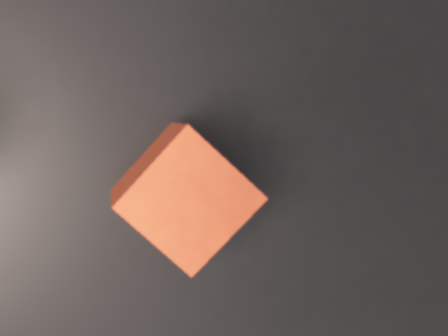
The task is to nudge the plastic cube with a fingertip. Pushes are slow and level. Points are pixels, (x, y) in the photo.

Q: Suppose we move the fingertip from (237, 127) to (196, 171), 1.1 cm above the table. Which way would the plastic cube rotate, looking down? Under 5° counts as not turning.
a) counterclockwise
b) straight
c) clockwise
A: b
